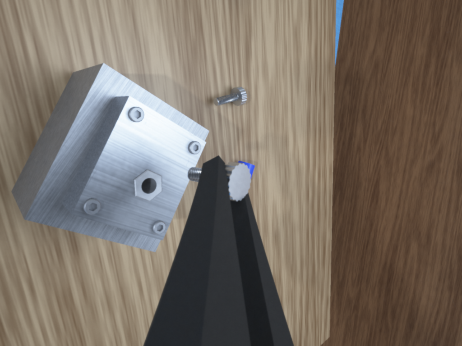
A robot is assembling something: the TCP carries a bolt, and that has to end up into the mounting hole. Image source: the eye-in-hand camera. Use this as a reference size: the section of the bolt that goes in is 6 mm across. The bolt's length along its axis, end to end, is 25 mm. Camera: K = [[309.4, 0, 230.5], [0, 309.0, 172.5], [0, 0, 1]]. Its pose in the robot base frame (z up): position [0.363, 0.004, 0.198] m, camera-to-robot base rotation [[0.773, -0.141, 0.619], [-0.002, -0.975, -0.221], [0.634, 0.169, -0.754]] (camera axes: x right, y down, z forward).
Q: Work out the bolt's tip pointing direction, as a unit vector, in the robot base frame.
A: [-0.23, -0.01, -0.97]
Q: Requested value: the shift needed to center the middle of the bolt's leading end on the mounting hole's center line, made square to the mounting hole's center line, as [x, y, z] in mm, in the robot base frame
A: [-11.6, -6.8, 0.0]
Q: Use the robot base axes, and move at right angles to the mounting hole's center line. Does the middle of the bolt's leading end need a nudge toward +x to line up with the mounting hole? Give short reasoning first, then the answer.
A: Move toward the bottom of the picture ≈ 11.5 mm, along [-0.46, -0.89, 0.00]
Move further from the camera ≈ -7.1 mm, along [0.89, -0.46, 0.00]
x: 11.5 × -0.46 + -7.1 × 0.89 = -11.6 mm
Final answer: no
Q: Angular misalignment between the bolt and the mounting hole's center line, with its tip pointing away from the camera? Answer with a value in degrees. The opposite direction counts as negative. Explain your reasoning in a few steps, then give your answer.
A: If it were straight, the bolt would be seen about 34° from end-on
It's seen about 46° from end-on
Its back end leans 46 - 34 = 12° further from the camera, so its tip points nearer to the camera
Final answer: -12
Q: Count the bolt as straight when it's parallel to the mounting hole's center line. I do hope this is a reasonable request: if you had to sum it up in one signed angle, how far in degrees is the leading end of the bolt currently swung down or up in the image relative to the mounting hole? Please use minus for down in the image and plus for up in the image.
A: -6°
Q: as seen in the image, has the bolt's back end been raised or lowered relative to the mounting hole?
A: it's been raised.
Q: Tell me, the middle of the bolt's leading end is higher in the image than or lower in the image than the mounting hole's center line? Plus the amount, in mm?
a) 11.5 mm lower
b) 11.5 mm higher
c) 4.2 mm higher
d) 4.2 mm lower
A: b
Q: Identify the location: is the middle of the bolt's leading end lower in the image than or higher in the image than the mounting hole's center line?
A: higher
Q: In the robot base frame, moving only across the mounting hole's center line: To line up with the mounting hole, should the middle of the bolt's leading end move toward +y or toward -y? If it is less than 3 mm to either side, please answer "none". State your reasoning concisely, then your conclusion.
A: Move toward the bottom of the picture ≈ 11.5 mm, along [-0.46, -0.89, 0.00]
Move further from the camera ≈ -7.1 mm, along [0.89, -0.46, 0.00]
y: 11.5 × -0.89 + -7.1 × -0.46 = -7.0 mm
Final answer: -y
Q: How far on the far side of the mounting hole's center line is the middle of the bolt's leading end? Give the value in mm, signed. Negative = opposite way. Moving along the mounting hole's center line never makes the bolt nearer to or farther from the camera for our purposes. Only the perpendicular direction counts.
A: 7.1
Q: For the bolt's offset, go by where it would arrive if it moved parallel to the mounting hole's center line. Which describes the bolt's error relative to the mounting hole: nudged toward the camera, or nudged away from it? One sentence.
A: It's nudged away from the camera.
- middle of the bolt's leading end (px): (192,173)
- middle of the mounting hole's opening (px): (149,185)
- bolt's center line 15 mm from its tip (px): (219,178)
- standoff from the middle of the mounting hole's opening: 17.4 mm
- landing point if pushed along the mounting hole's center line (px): (171,167)
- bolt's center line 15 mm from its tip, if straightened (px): (213,180)
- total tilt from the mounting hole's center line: 13°
